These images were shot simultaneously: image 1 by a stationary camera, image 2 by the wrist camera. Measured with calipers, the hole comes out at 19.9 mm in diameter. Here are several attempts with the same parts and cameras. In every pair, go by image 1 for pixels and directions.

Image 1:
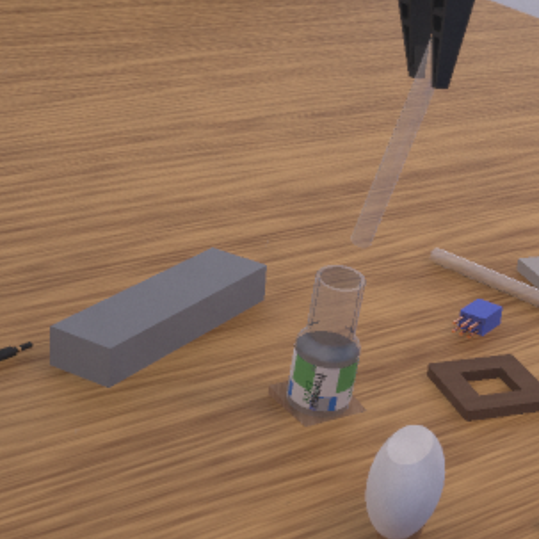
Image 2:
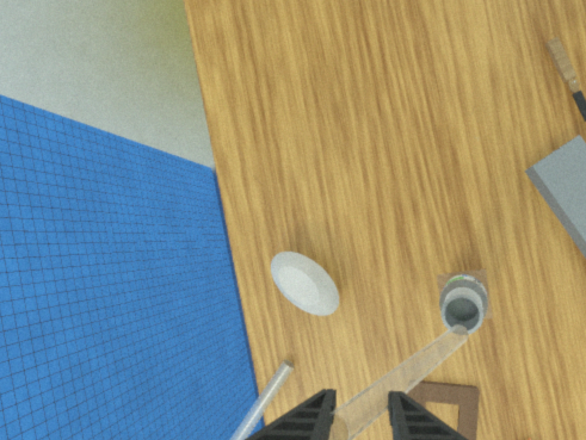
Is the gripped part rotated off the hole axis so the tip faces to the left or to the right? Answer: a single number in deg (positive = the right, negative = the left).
-8

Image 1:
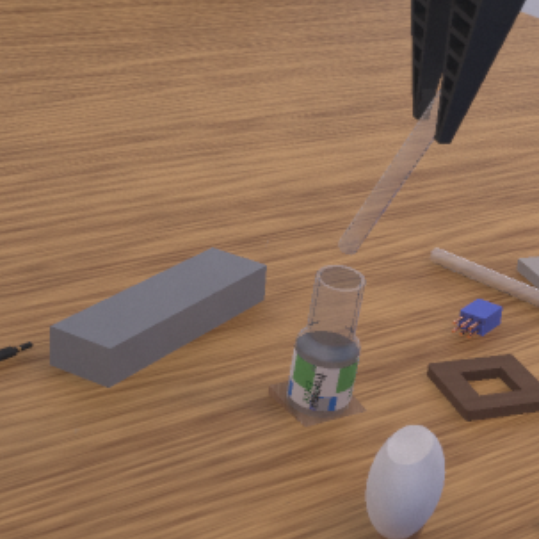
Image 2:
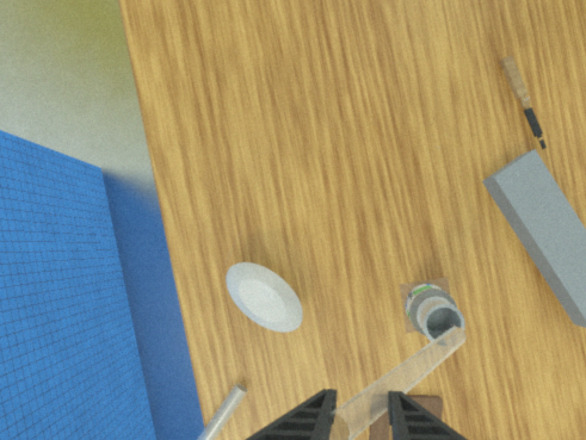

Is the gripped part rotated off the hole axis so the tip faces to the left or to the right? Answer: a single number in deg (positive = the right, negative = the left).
-14

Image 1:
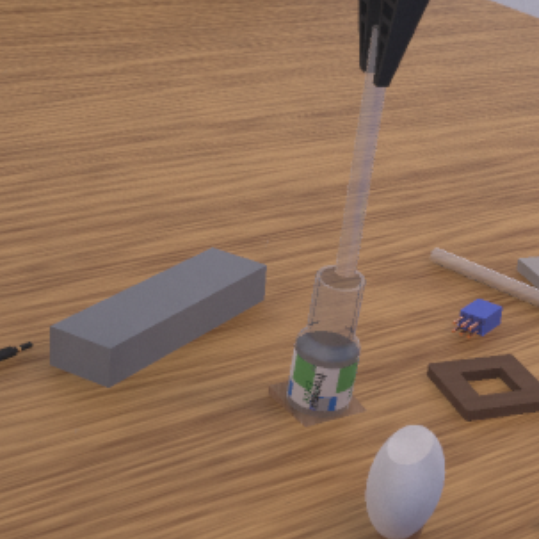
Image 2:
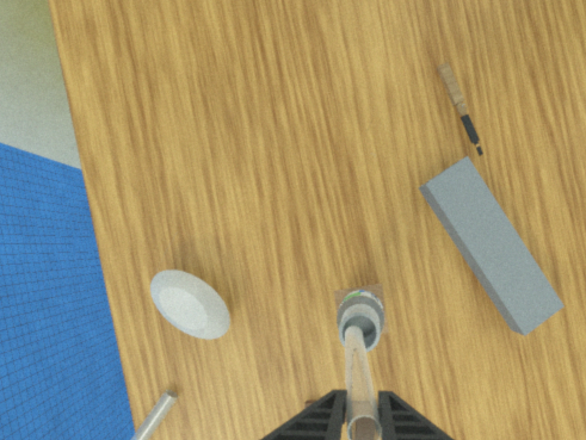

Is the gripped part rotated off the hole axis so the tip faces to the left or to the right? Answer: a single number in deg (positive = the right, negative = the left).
1

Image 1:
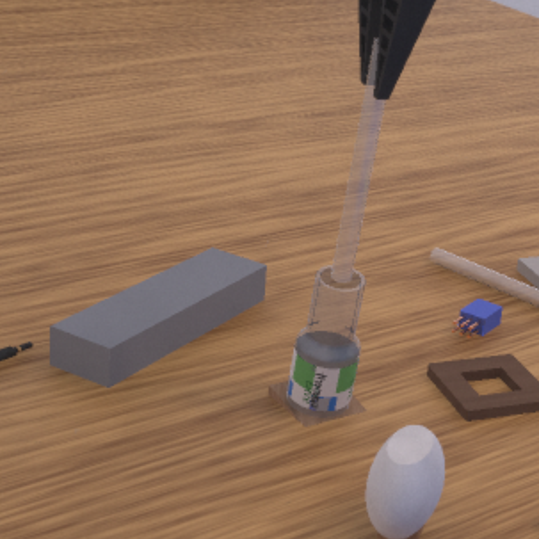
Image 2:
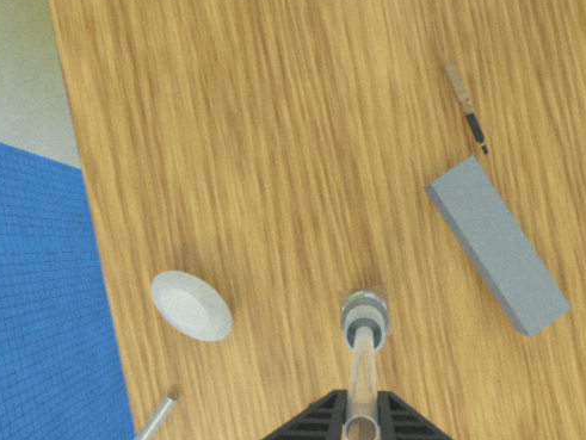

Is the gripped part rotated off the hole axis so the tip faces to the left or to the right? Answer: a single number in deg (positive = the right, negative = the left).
0
